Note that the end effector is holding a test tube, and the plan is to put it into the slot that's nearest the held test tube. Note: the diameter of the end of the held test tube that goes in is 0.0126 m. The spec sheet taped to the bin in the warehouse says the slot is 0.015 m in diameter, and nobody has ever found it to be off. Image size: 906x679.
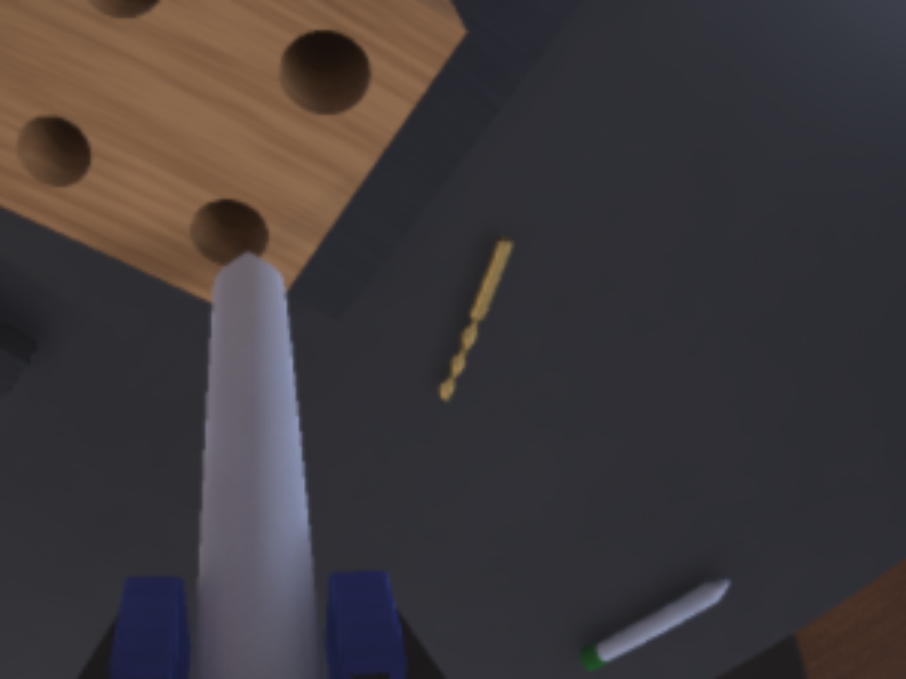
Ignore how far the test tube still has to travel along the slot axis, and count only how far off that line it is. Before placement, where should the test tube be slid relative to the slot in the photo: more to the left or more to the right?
It should be slid more to the left.

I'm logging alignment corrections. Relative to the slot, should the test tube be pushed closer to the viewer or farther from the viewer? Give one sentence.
It should be pushed closer to the viewer.

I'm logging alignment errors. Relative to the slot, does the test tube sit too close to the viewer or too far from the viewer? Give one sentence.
It sits too far from the viewer.

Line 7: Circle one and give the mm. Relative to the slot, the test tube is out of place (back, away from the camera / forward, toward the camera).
Back, away from the camera, 3.6 mm

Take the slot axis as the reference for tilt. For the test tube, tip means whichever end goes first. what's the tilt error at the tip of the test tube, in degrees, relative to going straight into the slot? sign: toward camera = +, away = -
-8°

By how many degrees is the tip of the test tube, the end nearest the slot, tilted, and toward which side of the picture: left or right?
7° to the left

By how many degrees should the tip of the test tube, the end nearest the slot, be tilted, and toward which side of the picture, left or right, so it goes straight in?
7° to the right

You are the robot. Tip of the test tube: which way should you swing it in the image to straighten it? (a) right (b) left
a
